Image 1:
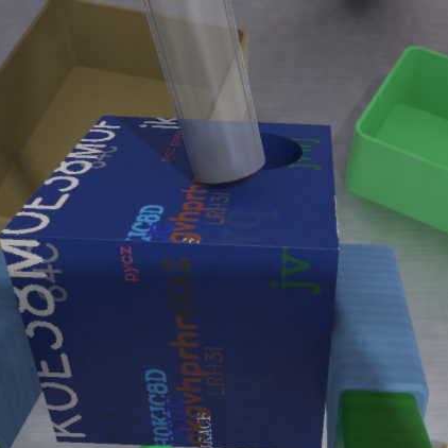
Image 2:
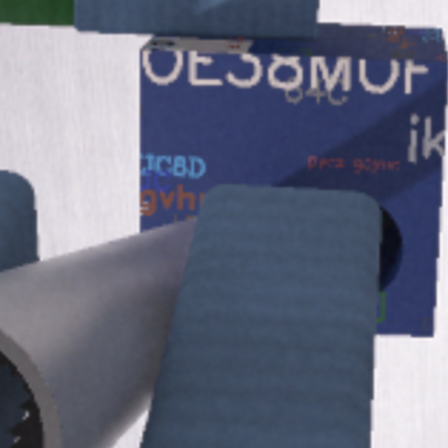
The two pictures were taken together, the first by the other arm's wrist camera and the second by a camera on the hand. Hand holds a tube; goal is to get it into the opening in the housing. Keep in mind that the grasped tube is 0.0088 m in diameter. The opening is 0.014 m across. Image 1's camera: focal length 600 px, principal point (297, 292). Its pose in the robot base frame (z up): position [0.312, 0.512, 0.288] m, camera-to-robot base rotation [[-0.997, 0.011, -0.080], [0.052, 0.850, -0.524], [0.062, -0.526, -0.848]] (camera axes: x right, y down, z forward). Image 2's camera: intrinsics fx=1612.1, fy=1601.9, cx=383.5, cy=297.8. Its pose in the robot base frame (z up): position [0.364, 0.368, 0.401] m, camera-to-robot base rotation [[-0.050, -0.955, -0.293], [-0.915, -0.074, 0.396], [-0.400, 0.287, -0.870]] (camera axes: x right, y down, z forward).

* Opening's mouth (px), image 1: (252, 150)
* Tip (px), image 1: (229, 166)
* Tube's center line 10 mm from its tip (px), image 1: (208, 84)
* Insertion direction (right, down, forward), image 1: [-0.04, 0.82, 0.57]
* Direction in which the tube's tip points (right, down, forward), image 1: [0.18, 0.81, 0.56]
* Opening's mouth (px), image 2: (347, 249)
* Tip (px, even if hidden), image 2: (261, 235)
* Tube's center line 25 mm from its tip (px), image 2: (244, 245)
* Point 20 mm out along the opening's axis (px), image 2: (342, 296)
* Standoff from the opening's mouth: 1.9 mm
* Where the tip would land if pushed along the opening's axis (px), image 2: (262, 231)
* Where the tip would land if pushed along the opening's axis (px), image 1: (230, 181)
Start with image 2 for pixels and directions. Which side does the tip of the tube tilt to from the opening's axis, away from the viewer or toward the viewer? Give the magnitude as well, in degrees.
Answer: 12.2 degrees away
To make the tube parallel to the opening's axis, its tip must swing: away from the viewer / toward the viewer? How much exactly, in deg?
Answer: 12.2 degrees toward
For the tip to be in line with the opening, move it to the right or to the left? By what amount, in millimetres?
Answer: 10.7 mm right
